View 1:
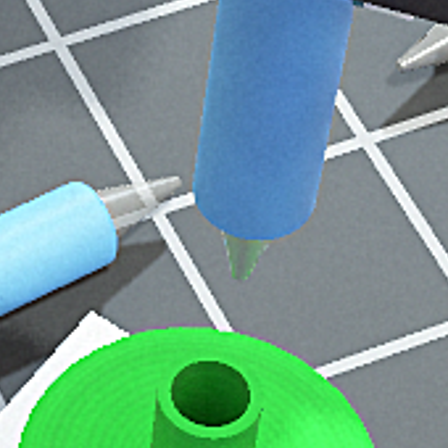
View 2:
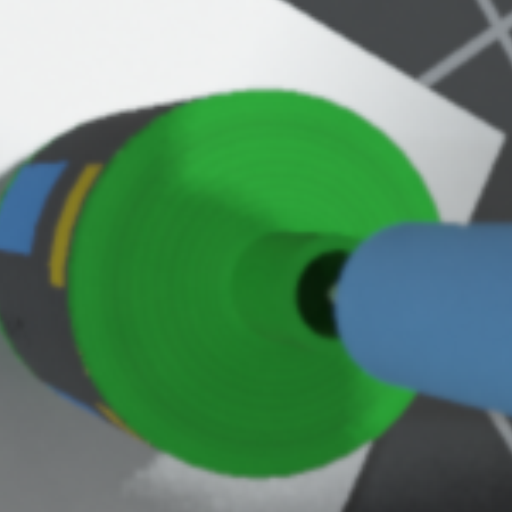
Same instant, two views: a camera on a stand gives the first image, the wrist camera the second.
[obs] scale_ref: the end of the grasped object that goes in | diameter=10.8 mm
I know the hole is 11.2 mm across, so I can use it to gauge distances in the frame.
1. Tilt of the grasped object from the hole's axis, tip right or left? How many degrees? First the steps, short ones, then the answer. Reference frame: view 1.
Tip at (240, 274)
50 mm back along its center line: (280, 37)
If it were straight, that would be at (277, 36)
The difference has a component of 3.3 px right
At about 8.16 px/mm, that's 3.3 / 8.16 = 0.4 mm
Its rear end leans asin(0.4 / 50) = 0° that way
Answer: 0°

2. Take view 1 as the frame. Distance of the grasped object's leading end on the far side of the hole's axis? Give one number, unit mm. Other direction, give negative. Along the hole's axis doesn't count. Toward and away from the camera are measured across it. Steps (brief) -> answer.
View 1: tip at (240, 274), hole at (210, 393)
View 2: tip at (339, 294), hole at (338, 294)
Let g be the gap along the axis, d the offset away from view 1's camera, and s the offset to the right in view 1
s ≈ 1.6 mm
In view 1 it looks 16.7 mm out along the axis: 0.56 g + 0.83 d = 16.7
In view 2 it looks 0.1 mm out along the axis: 0.39 g - 0.91 d - 0.18 s = 0.1
Solving: g = 18.6 mm, d = 7.6 mm
Answer: 7.6

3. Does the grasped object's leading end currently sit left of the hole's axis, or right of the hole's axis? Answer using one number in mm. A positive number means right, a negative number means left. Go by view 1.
1.6

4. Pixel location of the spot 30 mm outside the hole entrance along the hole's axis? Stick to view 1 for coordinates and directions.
(229, 267)

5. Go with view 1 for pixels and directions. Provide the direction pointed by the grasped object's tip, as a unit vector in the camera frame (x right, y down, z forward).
[-0.01, 0.62, 0.79]

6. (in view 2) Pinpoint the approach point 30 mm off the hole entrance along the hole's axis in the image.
(448, 312)

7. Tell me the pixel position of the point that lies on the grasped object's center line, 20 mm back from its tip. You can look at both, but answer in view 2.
(418, 305)

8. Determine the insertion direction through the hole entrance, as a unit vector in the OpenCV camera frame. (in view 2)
[-0.52, -0.07, 0.85]

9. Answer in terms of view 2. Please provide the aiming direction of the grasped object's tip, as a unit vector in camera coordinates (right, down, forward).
[-0.52, -0.06, 0.85]

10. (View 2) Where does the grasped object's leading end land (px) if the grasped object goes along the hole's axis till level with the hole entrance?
(279, 284)

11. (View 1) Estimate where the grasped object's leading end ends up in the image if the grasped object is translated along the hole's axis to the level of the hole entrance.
(228, 351)

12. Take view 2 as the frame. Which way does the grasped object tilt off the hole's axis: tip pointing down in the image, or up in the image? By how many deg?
0°
